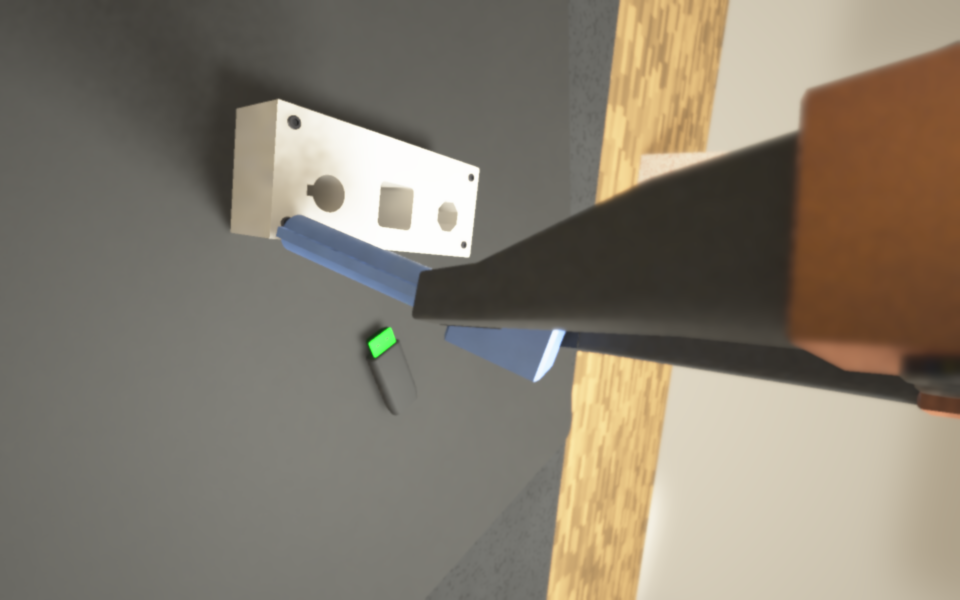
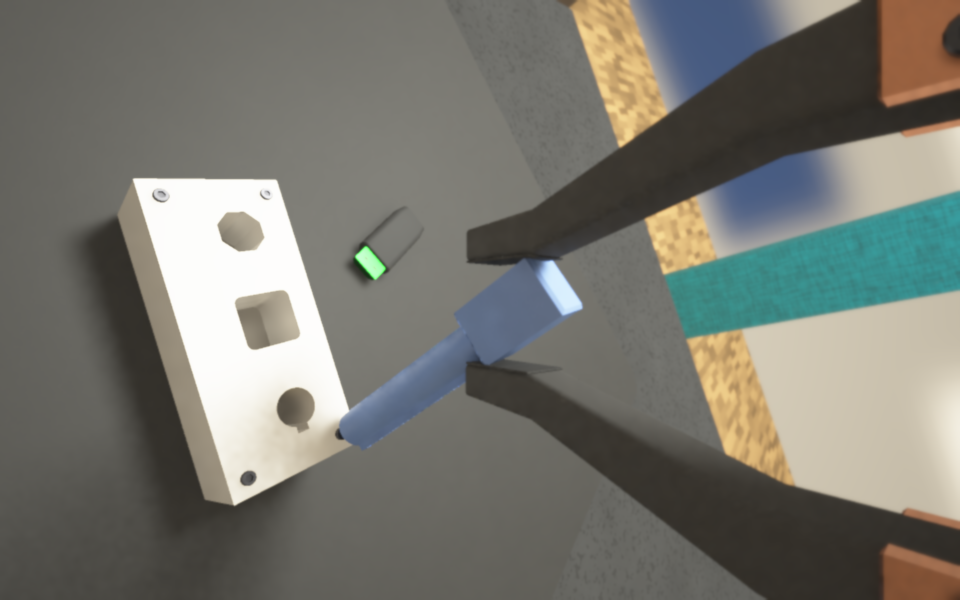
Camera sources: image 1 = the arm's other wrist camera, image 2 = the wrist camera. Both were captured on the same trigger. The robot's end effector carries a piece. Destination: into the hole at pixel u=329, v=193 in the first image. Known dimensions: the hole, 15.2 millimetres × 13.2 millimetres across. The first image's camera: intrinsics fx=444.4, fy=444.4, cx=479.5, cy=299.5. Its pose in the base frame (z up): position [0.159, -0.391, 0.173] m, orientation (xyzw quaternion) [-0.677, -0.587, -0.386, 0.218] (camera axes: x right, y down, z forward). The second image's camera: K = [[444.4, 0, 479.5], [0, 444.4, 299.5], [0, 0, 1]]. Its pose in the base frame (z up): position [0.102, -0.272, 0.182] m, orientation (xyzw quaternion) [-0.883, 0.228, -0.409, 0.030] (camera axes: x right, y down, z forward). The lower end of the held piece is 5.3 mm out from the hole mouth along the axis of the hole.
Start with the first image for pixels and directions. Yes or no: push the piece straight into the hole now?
No. Swing the piece's rear end 14.9 degrees up in the image and 16.9 degrees towards the camera, pivoting on its leading end. Shift the piece 14 mm up in the image and 15 mm away from the camera. Then slide it straight in.
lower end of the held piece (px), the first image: (296, 232)
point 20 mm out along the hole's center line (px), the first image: (364, 194)
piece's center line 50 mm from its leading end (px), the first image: (424, 288)
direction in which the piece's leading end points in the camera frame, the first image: [-0.88, -0.37, 0.30]
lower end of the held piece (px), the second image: (354, 428)
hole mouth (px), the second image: (296, 406)
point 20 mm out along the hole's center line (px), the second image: (324, 401)
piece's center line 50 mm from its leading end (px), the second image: (450, 359)
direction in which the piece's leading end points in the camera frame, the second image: [-0.71, 0.55, 0.43]
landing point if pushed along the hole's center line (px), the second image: (346, 429)
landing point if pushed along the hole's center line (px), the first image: (288, 231)
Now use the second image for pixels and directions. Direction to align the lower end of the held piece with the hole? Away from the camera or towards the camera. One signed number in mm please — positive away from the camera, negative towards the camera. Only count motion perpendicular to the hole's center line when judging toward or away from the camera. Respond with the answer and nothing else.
-18
